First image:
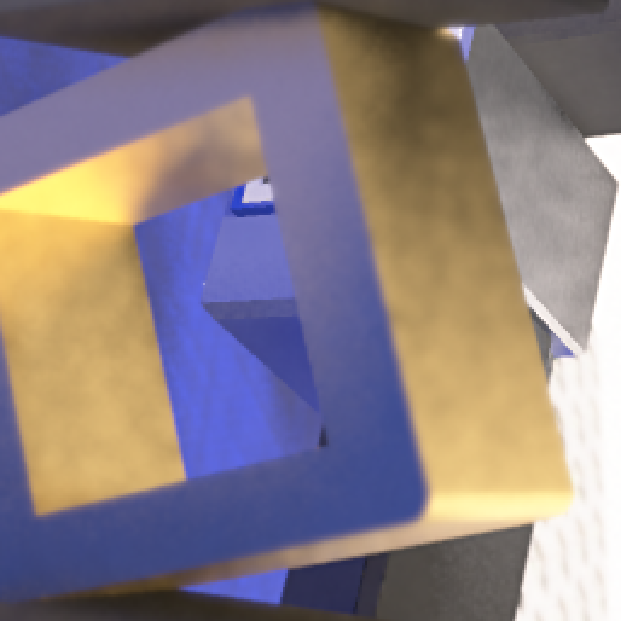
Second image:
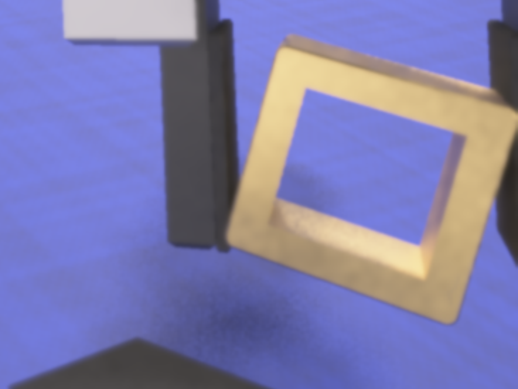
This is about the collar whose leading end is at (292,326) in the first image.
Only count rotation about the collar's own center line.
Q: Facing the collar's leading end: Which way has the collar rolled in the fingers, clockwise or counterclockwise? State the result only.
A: clockwise
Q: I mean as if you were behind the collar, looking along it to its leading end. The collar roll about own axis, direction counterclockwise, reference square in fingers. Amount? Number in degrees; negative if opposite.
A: +16
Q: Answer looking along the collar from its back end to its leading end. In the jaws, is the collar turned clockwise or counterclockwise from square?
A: counterclockwise
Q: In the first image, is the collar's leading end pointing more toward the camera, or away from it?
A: away
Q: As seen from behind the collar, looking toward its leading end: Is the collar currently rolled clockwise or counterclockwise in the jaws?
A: counterclockwise
